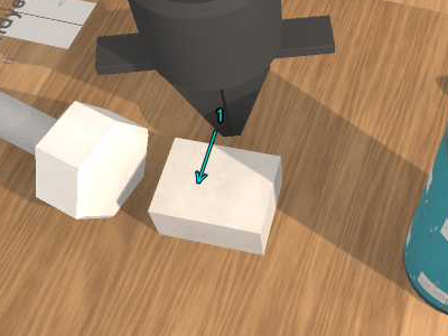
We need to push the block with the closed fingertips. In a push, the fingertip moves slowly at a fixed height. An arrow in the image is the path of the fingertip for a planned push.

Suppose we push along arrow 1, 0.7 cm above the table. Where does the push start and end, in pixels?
From (215, 131) to (198, 182)

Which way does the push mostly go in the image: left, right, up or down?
down

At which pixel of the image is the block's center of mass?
(219, 195)

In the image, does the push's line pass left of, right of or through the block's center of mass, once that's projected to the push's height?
Left of it

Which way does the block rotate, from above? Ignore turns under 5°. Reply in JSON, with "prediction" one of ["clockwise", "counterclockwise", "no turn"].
{"prediction": "counterclockwise"}
